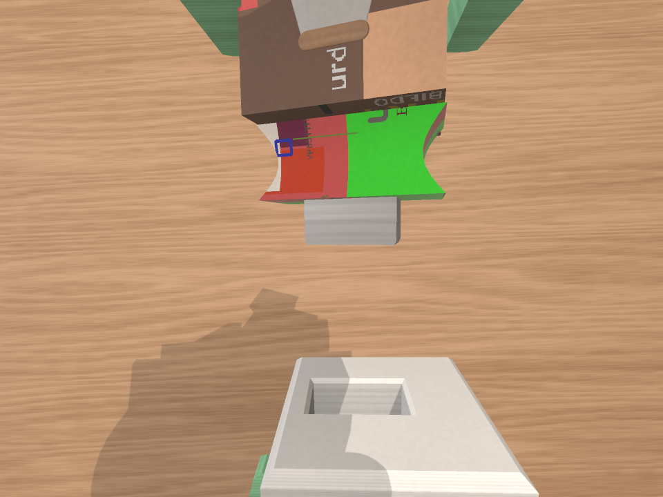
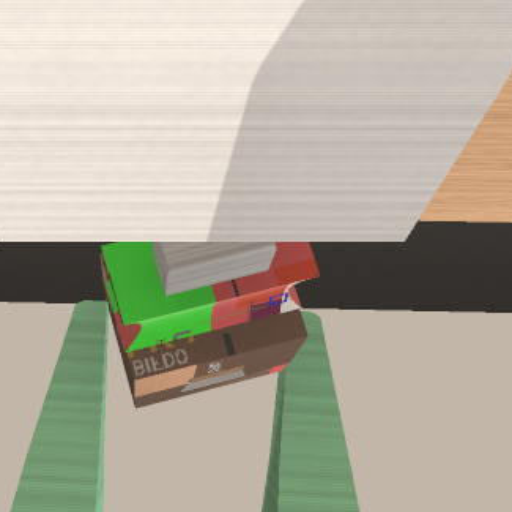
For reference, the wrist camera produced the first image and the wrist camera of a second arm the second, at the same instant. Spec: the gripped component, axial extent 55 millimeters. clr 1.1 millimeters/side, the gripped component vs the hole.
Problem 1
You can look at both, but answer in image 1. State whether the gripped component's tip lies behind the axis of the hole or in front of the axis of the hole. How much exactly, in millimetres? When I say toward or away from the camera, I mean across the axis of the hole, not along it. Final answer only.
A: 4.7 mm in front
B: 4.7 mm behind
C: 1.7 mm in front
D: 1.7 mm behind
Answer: D

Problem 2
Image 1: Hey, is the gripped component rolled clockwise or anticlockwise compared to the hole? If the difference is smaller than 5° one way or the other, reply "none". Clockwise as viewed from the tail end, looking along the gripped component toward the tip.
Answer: clockwise

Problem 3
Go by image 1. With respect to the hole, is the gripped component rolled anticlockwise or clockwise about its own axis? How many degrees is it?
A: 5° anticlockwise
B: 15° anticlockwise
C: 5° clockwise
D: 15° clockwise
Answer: D

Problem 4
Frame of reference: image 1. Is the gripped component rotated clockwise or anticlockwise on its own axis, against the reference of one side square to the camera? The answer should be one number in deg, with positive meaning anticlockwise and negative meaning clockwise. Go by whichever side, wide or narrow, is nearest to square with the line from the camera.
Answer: -13

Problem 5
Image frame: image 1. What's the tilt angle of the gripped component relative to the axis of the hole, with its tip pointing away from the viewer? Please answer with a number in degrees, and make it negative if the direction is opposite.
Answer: -5

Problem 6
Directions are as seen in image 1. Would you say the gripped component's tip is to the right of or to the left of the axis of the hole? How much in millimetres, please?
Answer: 0.7 mm left

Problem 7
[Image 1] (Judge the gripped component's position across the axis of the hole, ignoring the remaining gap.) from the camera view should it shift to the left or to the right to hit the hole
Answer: to the right

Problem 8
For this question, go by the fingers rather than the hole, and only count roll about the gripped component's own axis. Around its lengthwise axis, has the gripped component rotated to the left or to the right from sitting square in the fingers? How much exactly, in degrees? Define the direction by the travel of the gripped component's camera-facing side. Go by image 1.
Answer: 18° left
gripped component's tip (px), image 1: (353, 243)
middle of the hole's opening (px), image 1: (358, 394)
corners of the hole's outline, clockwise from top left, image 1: (313, 380), (401, 380), (411, 412), (308, 411)
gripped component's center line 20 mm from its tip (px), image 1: (352, 133)
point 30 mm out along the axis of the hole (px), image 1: (357, 244)
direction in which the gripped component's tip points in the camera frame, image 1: [0.01, 1.00, 0.08]
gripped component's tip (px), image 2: (215, 236)
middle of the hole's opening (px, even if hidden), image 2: (237, 89)
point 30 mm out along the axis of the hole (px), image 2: (211, 247)
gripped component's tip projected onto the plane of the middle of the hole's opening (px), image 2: (243, 76)
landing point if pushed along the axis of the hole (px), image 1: (354, 389)

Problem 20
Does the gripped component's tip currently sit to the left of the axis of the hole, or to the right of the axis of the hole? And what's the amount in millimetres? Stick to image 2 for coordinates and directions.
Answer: 0.3 mm right

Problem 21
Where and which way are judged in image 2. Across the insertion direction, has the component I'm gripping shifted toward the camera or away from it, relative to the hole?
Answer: It has shifted away from the camera.

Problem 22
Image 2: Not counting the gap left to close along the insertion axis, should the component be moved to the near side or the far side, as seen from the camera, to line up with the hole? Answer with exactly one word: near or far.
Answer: near
